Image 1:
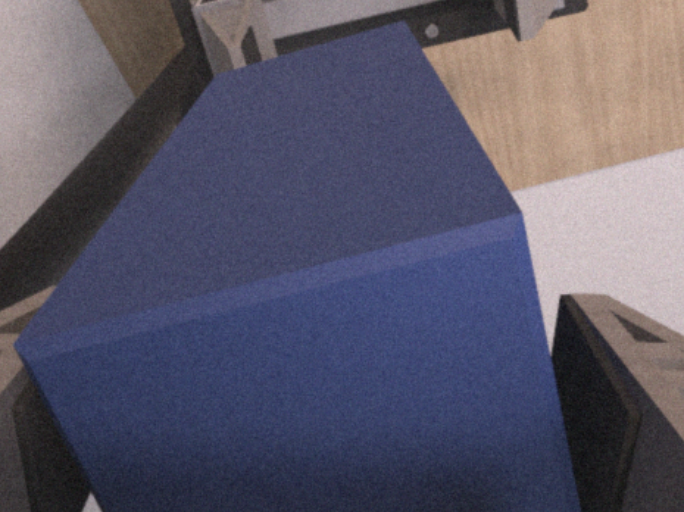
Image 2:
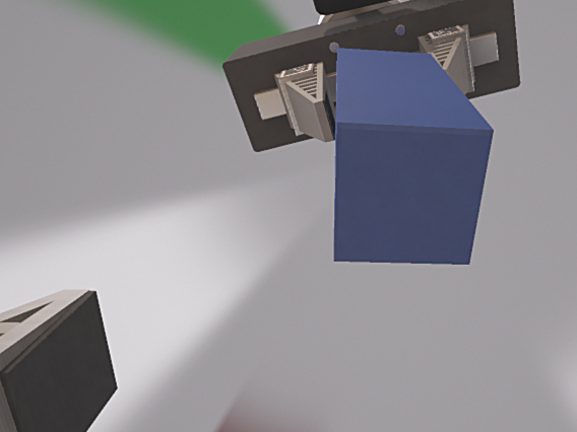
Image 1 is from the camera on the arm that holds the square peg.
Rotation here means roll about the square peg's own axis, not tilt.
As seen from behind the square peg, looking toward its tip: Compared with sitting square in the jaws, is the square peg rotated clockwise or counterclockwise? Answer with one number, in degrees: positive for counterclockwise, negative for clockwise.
16.9

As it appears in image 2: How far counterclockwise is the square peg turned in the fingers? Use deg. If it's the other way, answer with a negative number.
-16.9

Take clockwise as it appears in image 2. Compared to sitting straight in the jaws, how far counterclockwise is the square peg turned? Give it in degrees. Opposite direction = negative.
-16.9

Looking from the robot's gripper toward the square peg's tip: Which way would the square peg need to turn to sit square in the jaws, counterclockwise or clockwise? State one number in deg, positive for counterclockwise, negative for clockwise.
-16.9

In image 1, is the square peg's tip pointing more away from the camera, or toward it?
away
